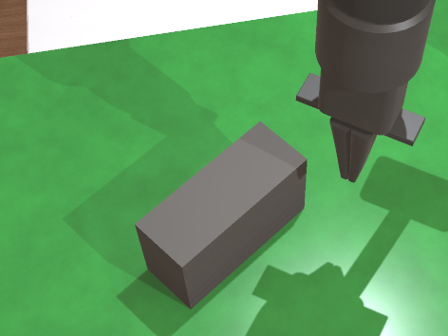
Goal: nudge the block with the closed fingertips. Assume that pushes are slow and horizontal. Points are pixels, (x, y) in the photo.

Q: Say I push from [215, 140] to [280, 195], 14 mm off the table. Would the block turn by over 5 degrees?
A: Yes.
